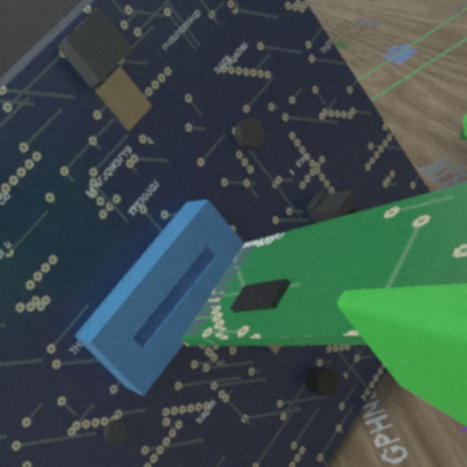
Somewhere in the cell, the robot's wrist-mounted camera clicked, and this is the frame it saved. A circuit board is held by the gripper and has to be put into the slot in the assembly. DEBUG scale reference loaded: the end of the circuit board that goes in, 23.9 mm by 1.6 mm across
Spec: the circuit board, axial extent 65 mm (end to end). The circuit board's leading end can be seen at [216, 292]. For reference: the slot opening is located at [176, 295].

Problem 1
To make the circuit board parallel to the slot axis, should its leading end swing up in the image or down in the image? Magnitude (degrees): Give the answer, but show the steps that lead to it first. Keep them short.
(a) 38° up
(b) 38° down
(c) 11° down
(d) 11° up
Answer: Leading end at [216, 292]
30 mm back along its center line: [366, 268]
If it were straight, that would be at [375, 314]
The difference has a component of 43.9 px up in the image
At about 7.76 px/mm, that's 43.9 / 7.76 = 5.7 mm
Its tail end leans asin(5.7 / 30) = 11° that way, so its leading end points down in the image
Answer: d

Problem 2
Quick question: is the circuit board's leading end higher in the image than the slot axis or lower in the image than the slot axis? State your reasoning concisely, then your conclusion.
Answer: Leading end at [216, 292], slot at [176, 295]
Gap along the axis ≈ 10.4 mm
Pushed straight in, it lands at [182, 287]
Its miss has a component of 8.7 px up in the image
Scale that way ≈ 4.96 px/mm
Offset = 8.7 / 4.96 = 1.8 mm
Answer: Higher

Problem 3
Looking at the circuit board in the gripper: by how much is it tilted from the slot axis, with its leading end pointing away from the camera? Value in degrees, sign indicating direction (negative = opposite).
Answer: 3

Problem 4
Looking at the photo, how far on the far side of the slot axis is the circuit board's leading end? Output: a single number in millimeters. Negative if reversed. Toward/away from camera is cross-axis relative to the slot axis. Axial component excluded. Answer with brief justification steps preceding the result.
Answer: Leading end at [216, 292], slot at [176, 295]
Gap along the axis ≈ 10.4 mm
Pushed straight in, it lands at [182, 287]
Its miss has a component of 4.3 px away from the camera
Scale that way ≈ 4.15 px/mm
Offset = 4.3 / 4.15 = 1.0 mm
Answer: 1.0
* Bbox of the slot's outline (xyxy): [133, 244, 216, 348]
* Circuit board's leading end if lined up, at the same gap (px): [211, 301]
